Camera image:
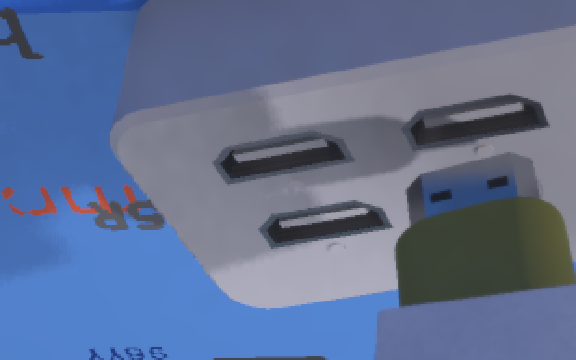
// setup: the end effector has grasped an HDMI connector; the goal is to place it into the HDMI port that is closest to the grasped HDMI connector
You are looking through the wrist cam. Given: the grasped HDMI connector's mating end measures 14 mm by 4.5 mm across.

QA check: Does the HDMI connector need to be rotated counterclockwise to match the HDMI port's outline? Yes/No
Yes
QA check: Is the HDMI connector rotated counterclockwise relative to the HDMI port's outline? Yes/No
No
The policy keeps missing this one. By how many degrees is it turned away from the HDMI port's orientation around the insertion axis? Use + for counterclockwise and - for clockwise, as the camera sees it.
-4.1°
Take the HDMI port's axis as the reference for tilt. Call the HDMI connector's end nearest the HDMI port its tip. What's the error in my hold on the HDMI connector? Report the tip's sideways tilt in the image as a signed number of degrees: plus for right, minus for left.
-7.0°
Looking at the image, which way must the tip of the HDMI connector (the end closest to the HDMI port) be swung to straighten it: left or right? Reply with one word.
right
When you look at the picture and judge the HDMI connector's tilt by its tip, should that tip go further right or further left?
The tip should go further right.
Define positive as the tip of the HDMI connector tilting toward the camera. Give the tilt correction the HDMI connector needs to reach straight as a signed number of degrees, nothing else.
7.5
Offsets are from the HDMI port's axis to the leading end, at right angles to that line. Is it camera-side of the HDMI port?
No.
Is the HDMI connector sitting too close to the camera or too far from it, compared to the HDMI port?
Too far
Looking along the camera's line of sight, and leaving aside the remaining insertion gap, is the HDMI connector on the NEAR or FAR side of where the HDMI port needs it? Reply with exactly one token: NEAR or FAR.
FAR
